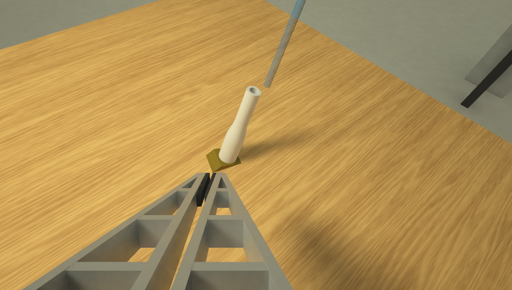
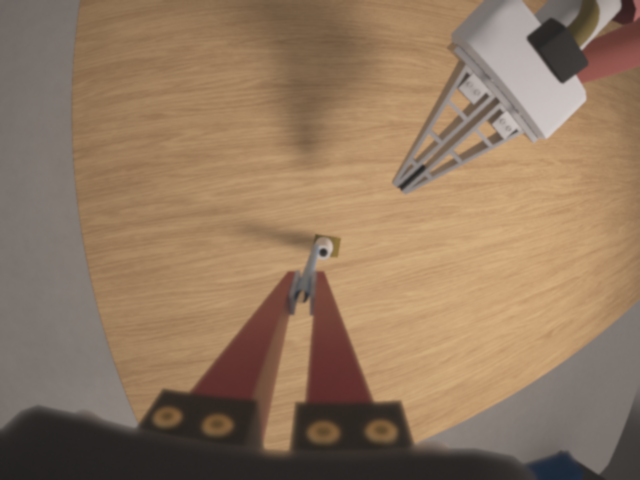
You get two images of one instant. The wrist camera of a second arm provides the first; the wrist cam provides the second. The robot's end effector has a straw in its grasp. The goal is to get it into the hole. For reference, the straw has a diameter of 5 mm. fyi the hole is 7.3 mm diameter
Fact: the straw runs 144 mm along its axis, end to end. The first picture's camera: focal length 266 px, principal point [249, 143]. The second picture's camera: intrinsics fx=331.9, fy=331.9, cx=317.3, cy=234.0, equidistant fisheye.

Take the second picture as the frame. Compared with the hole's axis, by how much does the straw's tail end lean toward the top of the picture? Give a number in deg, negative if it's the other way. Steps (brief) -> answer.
Tip at [316, 247]
50 mm back along its center line: [313, 256]
If it were straight, that would be at [314, 253]
The difference has a component of 3.3 px toward the bottom of the picture
At about 1.63 px/mm, that's 3.3 / 1.63 = 2.0 mm
Its tail end leans asin(2.0 / 50) = 2° that way, so its tip points toward the top of the picture
Final answer: -2

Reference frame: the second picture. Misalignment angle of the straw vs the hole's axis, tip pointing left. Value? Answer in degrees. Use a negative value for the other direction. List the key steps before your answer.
Tip at [316, 247]
50 mm back along its center line: [313, 256]
If it were straight, that would be at [314, 253]
The difference has a component of 0.7 px left
At about 1.64 px/mm, that's 0.7 / 1.64 = 0.4 mm
Its tail end leans asin(0.4 / 50) = 0° that way
Final answer: 0

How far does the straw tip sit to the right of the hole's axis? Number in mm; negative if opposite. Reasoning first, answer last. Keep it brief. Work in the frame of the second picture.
Tip at [316, 247], hole at [323, 252]
Gap along the axis ≈ 7.7 mm
Pushed straight in, it lands at [316, 246]
Its miss has a component of 6.9 px left
Scale that way ≈ 1.28 px/mm
Offset = 6.9 / 1.28 = 5.4 mm
Final answer: -5.4

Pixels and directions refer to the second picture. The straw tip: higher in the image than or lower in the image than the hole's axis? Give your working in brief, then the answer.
Tip at [316, 247], hole at [323, 252]
Gap along the axis ≈ 7.7 mm
Pushed straight in, it lands at [316, 246]
Its miss has a component of 6.3 px toward the top of the picture
Scale that way ≈ 1.27 px/mm
Offset = 6.3 / 1.27 = 5.0 mm
Final answer: Higher
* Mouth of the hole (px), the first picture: [254, 90]
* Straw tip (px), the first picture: [266, 85]
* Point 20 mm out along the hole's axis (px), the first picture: [263, 68]
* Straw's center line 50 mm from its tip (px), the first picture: [294, 17]
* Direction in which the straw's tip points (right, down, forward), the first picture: [-0.29, 0.69, 0.67]
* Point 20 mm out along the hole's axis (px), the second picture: [323, 255]
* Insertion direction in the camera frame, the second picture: [0.02, -0.04, 1.00]
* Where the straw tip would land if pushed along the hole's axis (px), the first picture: [263, 94]

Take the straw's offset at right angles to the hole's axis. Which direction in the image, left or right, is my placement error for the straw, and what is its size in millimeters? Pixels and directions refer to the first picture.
Right, 7.3 mm

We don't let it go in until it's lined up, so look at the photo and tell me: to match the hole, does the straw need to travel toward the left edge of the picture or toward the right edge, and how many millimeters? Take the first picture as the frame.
Toward the left edge, 7.3 mm
